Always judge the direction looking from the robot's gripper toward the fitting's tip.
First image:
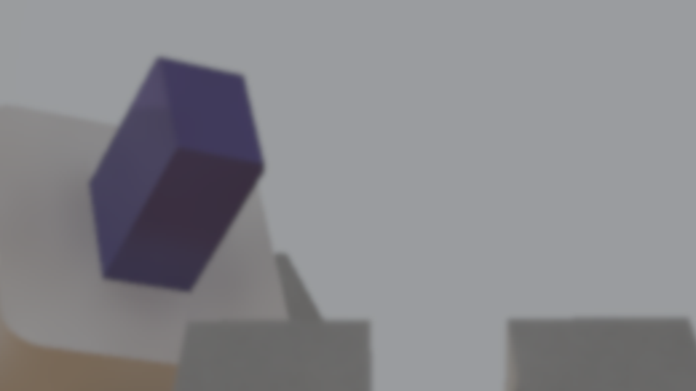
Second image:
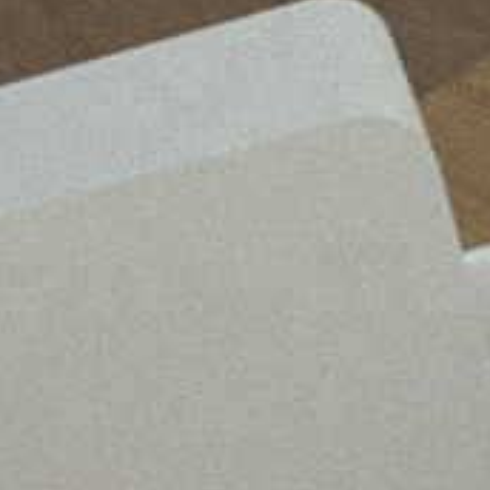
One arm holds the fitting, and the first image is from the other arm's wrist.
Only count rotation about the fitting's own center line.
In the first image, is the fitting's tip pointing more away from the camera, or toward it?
toward

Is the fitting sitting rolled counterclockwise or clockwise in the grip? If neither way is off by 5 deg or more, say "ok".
counterclockwise

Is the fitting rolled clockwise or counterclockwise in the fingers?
counterclockwise

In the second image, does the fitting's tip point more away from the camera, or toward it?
away
